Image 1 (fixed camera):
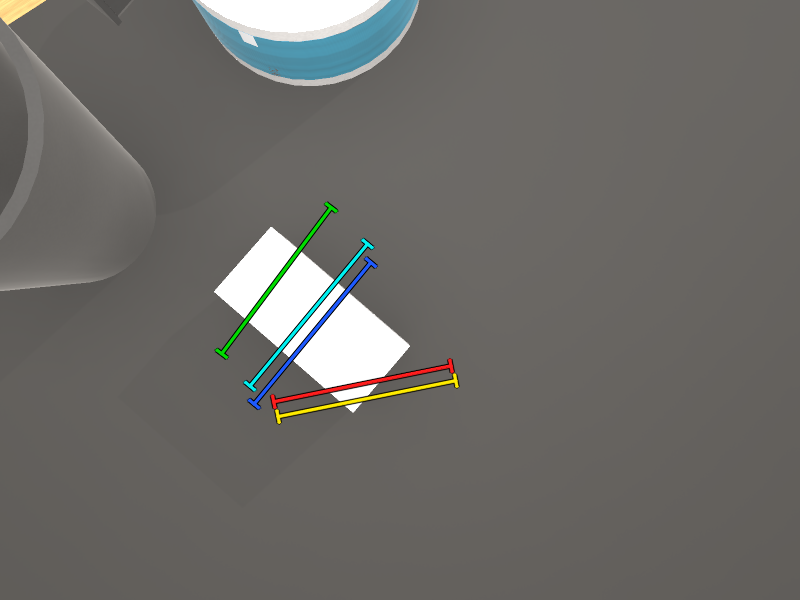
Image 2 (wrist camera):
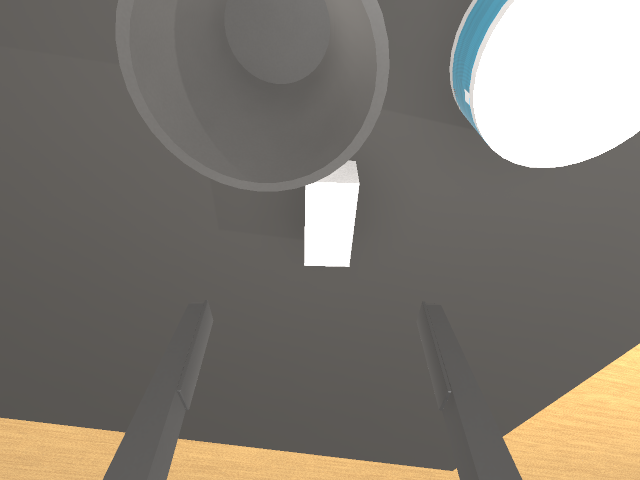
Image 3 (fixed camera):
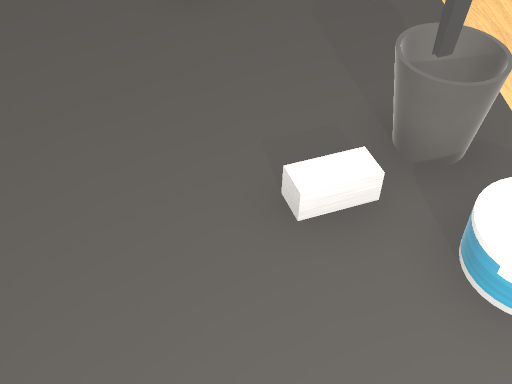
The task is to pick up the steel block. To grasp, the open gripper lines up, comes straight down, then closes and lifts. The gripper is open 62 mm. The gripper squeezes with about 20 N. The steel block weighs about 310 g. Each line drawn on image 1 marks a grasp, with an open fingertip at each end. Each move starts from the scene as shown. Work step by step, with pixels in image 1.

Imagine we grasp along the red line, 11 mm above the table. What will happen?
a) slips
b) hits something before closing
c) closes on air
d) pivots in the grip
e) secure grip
Open fingertips: [273, 401] and [450, 365]
Way in: clear.
The fingers overlap it by 14 mm from their tips.
They meet a corner or a slope.
That's too steep for friction to hold.
Answer: a

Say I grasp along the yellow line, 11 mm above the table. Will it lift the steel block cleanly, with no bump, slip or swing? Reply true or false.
Open fingertips: [278, 416] and [455, 380]
Way in: clear.
The fingers overlap it by 14 mm from their tips.
They meet a corner or a slope.
That's too steep for friction to hold.
Answer: false
